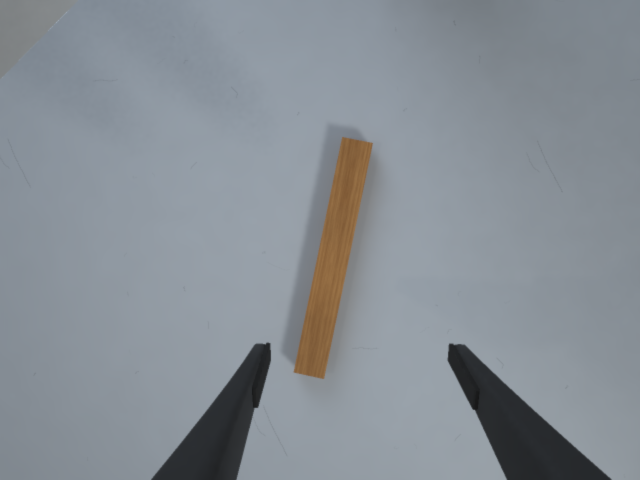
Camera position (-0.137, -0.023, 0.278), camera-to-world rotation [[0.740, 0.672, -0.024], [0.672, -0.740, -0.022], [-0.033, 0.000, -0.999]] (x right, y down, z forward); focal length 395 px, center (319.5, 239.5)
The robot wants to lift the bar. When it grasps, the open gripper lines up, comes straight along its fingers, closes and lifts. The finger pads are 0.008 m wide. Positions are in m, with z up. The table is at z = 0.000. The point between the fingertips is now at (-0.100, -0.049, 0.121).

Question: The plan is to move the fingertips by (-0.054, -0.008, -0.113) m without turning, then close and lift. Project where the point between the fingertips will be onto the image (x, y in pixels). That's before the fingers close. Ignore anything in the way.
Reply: (281, 259)

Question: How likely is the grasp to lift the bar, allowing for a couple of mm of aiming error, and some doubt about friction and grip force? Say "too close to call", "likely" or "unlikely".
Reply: unlikely
